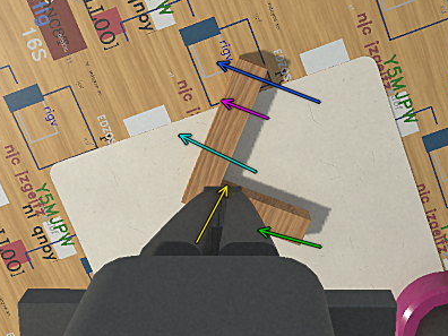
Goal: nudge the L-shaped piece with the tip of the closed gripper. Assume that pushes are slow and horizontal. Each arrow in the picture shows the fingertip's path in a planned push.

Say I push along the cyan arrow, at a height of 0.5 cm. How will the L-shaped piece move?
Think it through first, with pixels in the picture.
The push goes from [255, 171] to [180, 135].
In the picture, it goes mostly left.
The center of mass is at [238, 164].
The push's line passes through the center of mass.
Pushing left, through the center of mass, slides it with almost no turn.
Answer: It slides along with almost no turn.
